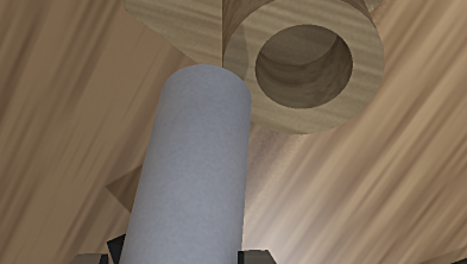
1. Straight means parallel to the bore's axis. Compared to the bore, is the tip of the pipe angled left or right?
Right.
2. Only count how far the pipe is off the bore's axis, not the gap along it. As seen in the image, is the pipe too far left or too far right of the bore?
Too far left
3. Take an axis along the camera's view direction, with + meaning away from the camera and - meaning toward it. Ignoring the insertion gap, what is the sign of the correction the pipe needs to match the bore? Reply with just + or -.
-
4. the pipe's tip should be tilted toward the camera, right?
no
